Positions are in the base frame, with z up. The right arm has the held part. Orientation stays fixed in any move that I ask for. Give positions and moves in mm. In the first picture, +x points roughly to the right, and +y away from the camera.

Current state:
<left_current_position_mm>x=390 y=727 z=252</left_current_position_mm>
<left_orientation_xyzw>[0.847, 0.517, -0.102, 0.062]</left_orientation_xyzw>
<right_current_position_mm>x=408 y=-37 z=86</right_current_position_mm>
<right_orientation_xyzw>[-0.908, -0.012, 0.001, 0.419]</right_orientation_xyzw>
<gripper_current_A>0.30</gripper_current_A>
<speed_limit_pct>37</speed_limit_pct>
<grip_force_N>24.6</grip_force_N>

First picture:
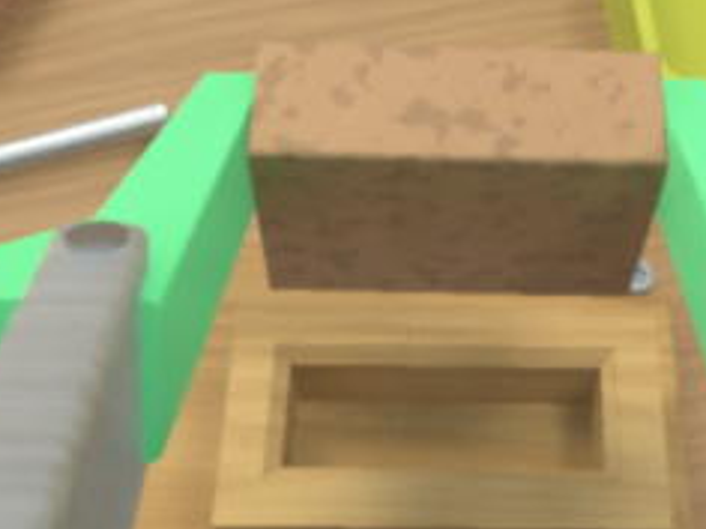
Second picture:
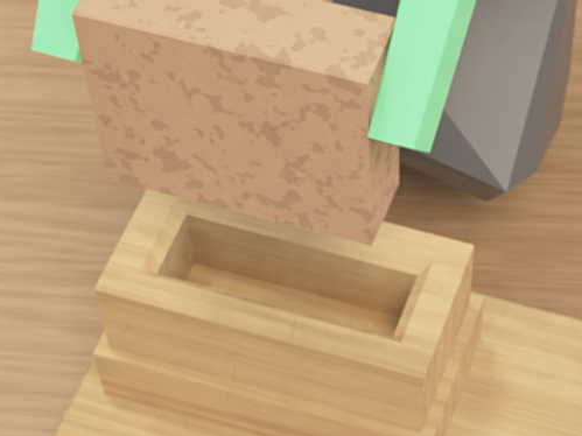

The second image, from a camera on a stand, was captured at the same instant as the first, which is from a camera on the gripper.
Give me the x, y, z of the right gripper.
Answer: x=408 y=-37 z=86
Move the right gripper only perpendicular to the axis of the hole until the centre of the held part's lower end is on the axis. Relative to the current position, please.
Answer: x=0 y=-8 z=0
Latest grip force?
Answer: 24.6 N
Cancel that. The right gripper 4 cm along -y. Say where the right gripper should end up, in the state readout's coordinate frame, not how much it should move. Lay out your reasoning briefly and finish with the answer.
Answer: Now at x=408 y=-37 z=86
Move by x=0 y=-40 z=0
x: 408 + 0 = 408
y: -37 - 40 = -77
z: 86 + 0 = 86
Answer: x=408 y=-77 z=86
